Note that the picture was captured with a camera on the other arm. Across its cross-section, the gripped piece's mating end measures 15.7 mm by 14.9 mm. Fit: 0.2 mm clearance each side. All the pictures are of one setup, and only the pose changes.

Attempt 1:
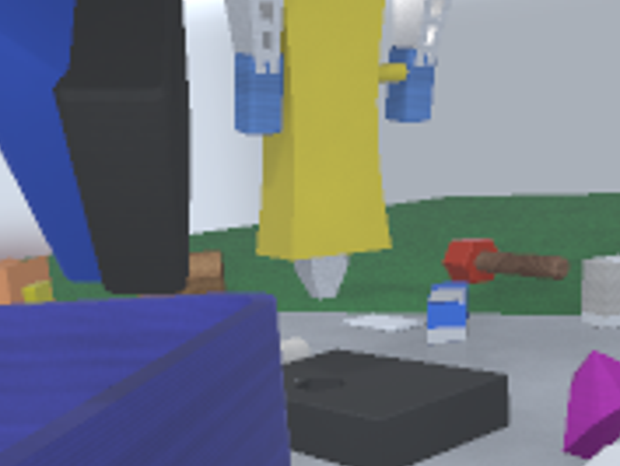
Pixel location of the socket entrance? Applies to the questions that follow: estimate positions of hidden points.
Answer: (321, 384)
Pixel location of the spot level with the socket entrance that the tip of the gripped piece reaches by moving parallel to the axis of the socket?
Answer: (331, 386)
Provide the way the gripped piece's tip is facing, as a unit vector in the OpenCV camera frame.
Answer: [0.06, 0.95, 0.29]

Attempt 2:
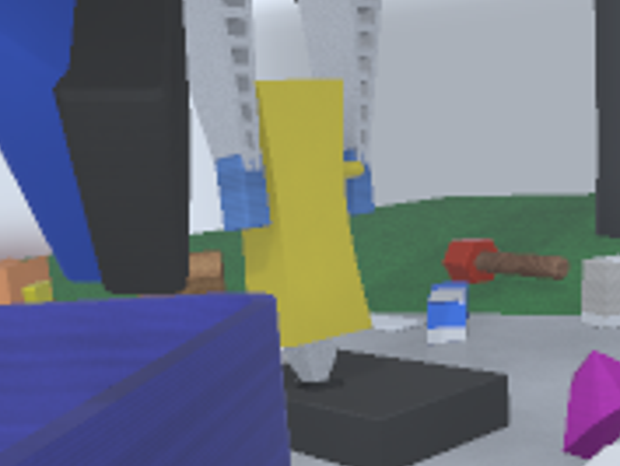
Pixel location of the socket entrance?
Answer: (321, 384)
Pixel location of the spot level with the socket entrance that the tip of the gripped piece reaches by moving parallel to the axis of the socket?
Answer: (316, 385)
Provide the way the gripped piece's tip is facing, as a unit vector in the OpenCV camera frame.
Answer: [0.15, 0.97, 0.18]

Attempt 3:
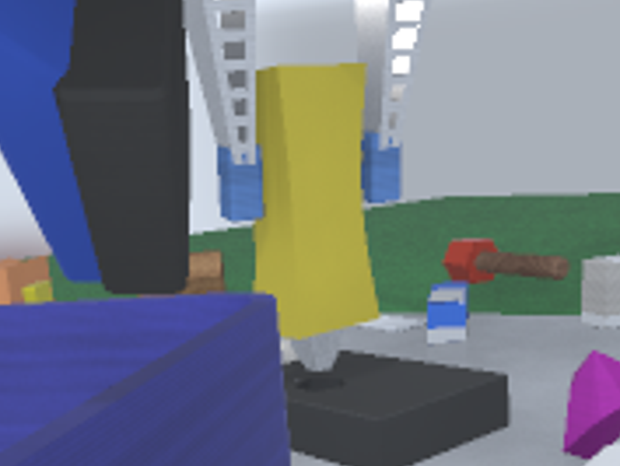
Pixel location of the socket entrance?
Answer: (321, 384)
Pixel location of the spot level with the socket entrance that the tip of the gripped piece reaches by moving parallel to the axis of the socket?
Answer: (320, 384)
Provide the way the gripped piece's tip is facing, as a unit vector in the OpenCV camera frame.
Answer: [0.10, 0.96, 0.27]

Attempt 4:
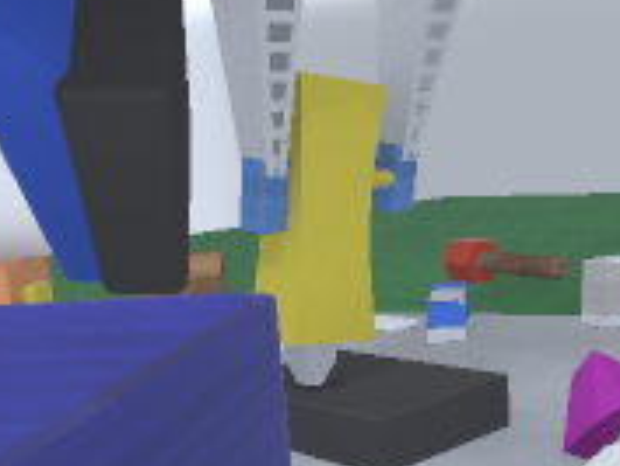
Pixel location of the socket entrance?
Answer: (321, 384)
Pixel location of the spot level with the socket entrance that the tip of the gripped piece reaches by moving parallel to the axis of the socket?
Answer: (311, 389)
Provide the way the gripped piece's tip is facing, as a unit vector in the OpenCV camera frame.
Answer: [-0.02, 0.98, 0.19]

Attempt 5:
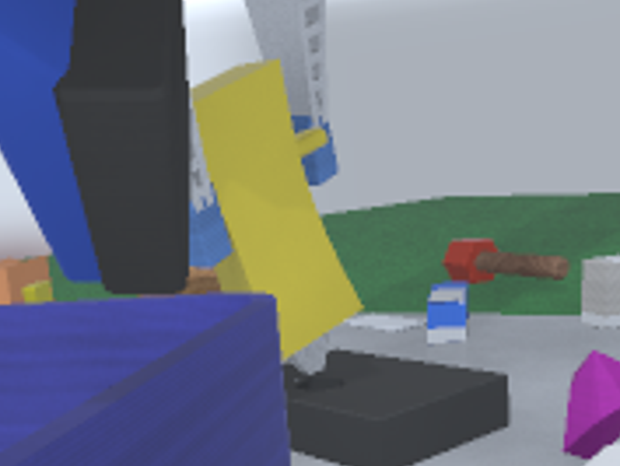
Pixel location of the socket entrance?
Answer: (321, 384)
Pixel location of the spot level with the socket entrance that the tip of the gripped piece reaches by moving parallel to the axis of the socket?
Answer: (315, 388)
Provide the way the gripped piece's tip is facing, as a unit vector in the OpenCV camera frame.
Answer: [0.36, 0.81, 0.46]
